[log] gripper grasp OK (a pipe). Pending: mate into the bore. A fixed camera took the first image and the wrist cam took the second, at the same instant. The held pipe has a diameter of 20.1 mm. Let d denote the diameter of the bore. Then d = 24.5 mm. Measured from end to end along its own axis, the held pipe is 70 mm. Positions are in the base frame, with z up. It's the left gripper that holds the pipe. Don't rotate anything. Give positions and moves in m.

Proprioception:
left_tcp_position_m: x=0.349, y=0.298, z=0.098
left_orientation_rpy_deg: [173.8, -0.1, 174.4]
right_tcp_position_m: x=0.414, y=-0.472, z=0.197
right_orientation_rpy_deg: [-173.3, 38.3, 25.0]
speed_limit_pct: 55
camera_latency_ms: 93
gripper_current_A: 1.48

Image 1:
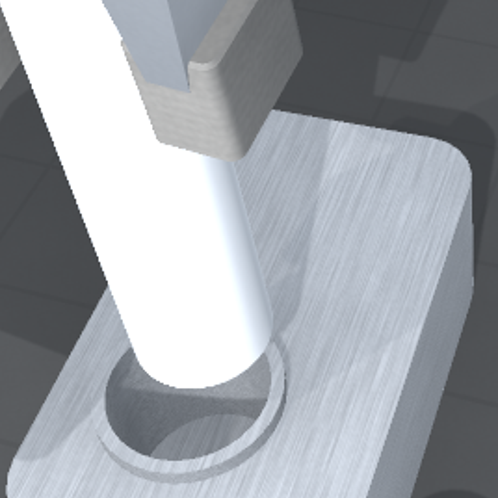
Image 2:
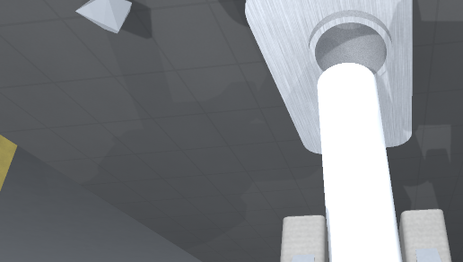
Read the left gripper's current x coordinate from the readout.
0.349 m
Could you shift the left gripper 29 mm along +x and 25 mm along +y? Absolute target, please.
x=0.378, y=0.323, z=0.098
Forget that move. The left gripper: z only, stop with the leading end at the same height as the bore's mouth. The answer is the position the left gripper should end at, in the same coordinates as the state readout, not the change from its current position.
x=0.349, y=0.298, z=0.088
